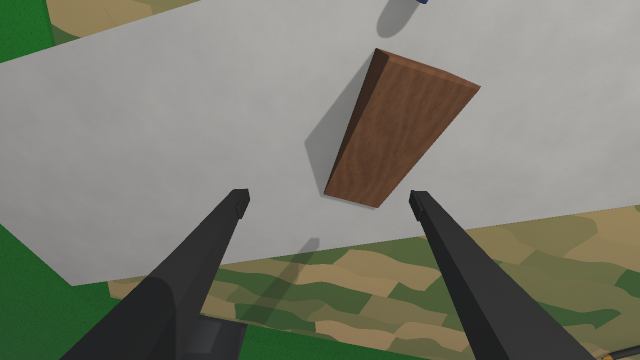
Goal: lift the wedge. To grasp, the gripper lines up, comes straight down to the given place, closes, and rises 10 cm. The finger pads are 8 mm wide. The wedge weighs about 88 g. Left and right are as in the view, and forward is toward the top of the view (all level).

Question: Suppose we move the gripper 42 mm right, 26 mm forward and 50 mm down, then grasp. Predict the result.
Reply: It's held firmly, and lifts cleanly.

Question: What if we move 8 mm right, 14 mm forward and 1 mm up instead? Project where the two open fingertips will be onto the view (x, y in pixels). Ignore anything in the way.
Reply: (258, 175) and (428, 176)

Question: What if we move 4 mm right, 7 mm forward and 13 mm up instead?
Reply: (249, 196) and (426, 198)
